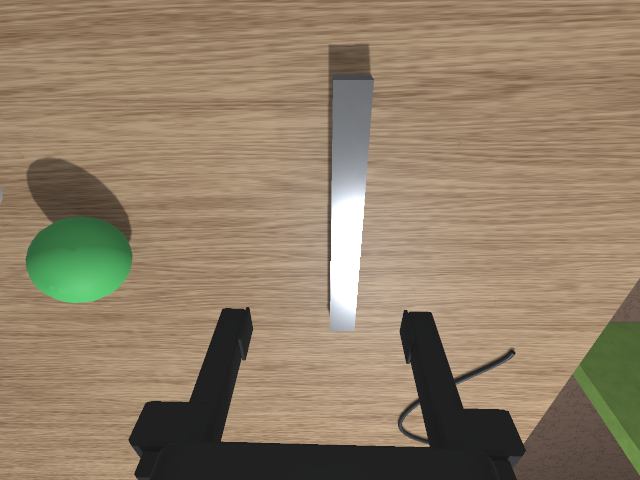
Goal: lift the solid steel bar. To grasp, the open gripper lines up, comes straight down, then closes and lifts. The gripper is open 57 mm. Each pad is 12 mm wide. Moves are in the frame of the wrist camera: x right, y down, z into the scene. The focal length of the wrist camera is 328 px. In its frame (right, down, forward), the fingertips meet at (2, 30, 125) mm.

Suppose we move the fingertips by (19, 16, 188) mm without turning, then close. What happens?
It swings in the fingers, since they grip too far from its center of mass.

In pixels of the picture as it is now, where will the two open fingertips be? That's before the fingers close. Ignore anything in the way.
(312, 287) and (371, 288)

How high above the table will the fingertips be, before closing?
7 mm

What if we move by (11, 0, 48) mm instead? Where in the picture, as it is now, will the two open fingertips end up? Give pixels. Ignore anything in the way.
(290, 296) and (398, 298)

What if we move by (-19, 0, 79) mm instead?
(247, 287) and (339, 289)

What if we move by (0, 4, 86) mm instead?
(279, 292) and (368, 293)
